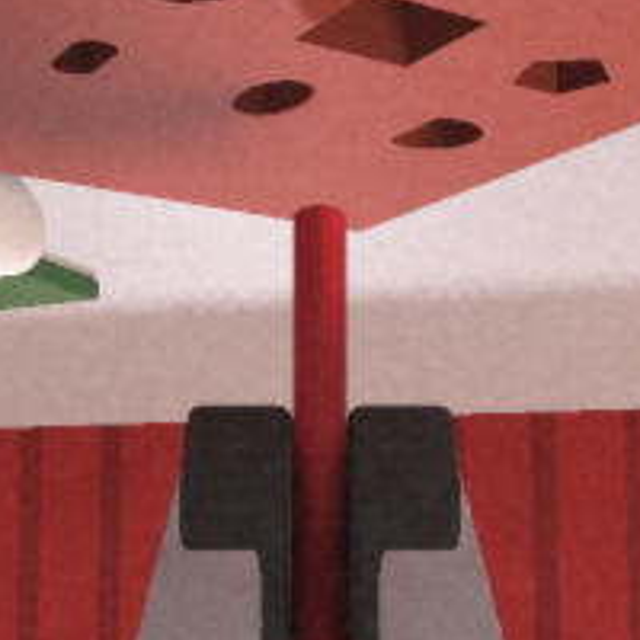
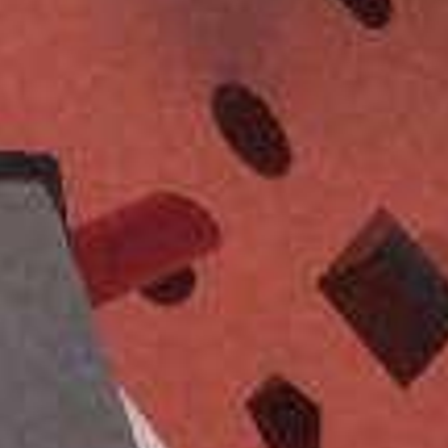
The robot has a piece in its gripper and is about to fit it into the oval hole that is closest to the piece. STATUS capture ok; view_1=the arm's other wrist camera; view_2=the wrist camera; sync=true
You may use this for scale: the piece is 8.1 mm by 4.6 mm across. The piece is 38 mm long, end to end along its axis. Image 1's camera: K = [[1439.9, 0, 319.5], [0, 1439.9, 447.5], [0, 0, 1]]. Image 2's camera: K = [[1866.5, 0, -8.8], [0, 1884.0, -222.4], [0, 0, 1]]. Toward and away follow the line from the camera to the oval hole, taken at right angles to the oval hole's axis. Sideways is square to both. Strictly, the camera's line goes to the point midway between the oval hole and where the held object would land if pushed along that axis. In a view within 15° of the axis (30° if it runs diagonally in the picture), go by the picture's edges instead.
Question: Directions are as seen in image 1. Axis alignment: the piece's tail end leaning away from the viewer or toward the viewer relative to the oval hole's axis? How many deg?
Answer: 0 degrees
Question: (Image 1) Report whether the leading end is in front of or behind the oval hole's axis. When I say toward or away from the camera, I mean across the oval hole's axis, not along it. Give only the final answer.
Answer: in front
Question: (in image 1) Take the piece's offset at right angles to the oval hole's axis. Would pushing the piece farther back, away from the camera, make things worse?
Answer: No
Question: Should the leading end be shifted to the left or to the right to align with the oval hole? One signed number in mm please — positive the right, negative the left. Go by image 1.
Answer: -4.0
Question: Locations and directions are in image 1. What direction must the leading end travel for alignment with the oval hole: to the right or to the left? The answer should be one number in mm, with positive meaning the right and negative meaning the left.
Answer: -4.0
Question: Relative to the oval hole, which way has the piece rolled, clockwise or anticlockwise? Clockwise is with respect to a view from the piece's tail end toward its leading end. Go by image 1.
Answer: anticlockwise
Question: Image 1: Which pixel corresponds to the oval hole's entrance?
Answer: (272,99)
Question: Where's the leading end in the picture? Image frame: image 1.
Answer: (319,218)
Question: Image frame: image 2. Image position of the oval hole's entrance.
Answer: (250,130)
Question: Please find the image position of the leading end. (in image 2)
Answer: (182,223)
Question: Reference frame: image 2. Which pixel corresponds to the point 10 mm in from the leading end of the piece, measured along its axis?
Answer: (96,261)
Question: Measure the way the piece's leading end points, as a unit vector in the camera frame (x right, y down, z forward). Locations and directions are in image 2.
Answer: [0.72, -0.12, 0.69]
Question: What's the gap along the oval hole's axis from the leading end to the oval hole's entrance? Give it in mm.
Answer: 11.1 mm
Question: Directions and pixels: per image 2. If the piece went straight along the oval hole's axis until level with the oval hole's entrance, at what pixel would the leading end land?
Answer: (268,184)
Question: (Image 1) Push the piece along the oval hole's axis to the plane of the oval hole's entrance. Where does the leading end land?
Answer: (319,89)
